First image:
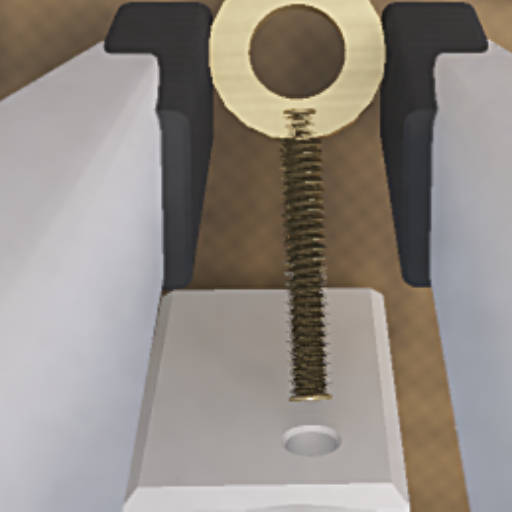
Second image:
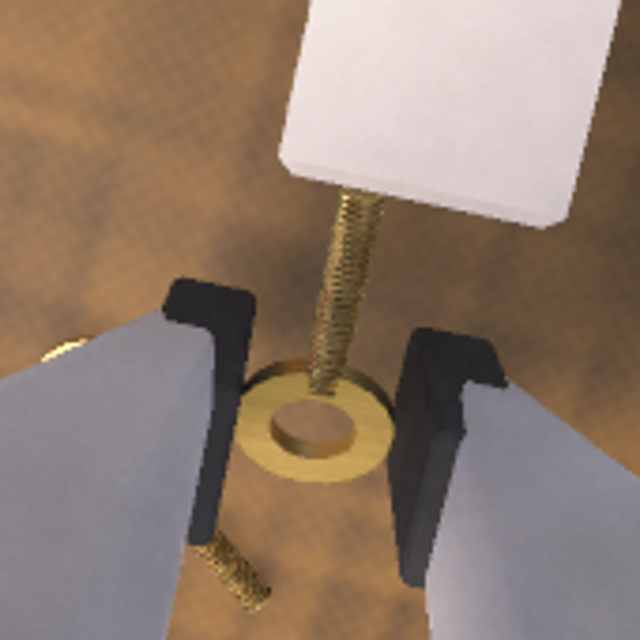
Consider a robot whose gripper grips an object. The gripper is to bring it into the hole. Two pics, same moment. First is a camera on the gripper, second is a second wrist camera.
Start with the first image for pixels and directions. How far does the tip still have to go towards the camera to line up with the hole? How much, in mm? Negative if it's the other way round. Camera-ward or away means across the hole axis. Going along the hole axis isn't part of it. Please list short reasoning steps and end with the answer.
The first image: tip at (310, 400), hole at (311, 440)
The second image: tip at (365, 184), hole at (369, 175)
Let g be the gap along the axis, d the offset away from the first image's camera, and s the offset to the right in the first image
s ≈ -0.1 mm
In the first image it looks 3.3 mm out along the axis: 0.87 g + 0.49 d = 3.3
In the second image it looks 0.8 mm out along the axis: 0.98 g - 0.17 d + 0.01 s = 0.8
Solving: g = 1.5 mm, d = 4.0 mm
Final answer: 4.0

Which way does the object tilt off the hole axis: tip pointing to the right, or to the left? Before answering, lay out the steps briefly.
Tip at (310, 400)
30 mm back along its center line: (297, 59)
If it were straight, that would be at (311, 66)
The difference has a component of 14.2 px to the left
At about 11.56 px/mm, that's 14.2 / 11.56 = 1.2 mm
Its back end leans asin(1.2 / 30) = 2° that way, so its tip points to the right
Final answer: right

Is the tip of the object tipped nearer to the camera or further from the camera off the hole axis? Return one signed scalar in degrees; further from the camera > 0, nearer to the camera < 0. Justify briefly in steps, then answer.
If it were straight, the object would be seen about 62° from end-on
It's seen about 89° from end-on
Its back end leans 89 - 62 = 27° further from the camera, so its tip points nearer to the camera
Final answer: -27
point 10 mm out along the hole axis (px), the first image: (311, 330)
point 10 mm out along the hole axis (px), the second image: (344, 289)
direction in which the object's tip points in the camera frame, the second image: [0.18, -0.73, -0.66]
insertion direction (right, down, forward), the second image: [0.22, -0.94, -0.24]
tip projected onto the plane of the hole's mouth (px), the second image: (369, 166)
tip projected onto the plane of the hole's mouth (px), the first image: (310, 416)

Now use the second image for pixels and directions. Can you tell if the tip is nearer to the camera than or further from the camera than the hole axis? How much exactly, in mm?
4.0 mm further

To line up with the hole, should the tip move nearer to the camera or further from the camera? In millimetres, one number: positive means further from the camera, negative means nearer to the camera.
-4.0
